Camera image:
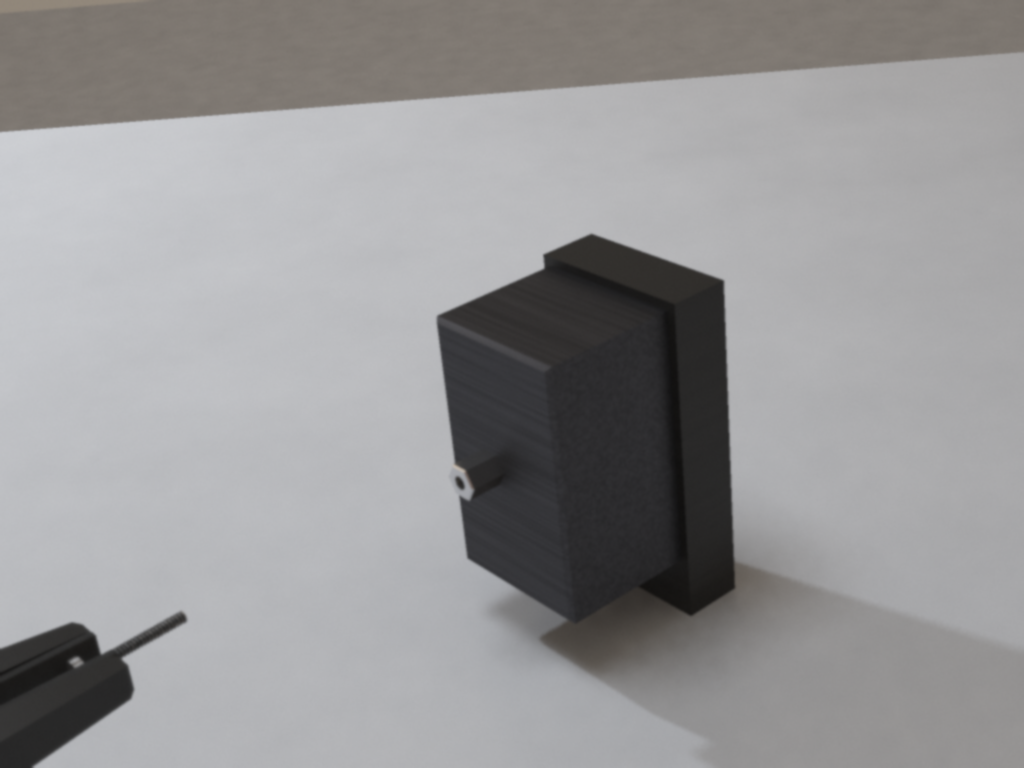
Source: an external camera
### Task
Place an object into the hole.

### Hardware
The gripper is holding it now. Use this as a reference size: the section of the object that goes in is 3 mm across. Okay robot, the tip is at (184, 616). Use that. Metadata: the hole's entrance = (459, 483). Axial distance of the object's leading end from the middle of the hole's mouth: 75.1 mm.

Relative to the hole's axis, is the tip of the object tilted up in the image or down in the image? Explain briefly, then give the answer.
Tip at (184, 616)
10 mm back along its center line: (143, 638)
If it were straight, that would be at (142, 637)
The difference has a component of 1.7 px down in the image
At about 4.78 px/mm, that's 1.7 / 4.78 = 0.4 mm
Its rear end leans asin(0.4 / 10) = 2° that way, so its tip points up in the image
So: Up

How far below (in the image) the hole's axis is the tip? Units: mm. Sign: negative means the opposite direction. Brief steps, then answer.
Tip at (184, 616), hole at (459, 483)
Gap along the axis ≈ 75.1 mm
Pushed straight in, it lands at (458, 475)
Its miss has a component of 7.4 px up in the image
Scale that way ≈ 4.2 px/mm
Offset = 7.4 / 4.2 = 1.8 mm
So: -1.8
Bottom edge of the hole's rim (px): (463, 490)
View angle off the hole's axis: 61°
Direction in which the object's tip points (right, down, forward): [0.74, -0.40, 0.54]
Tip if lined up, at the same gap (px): (186, 624)
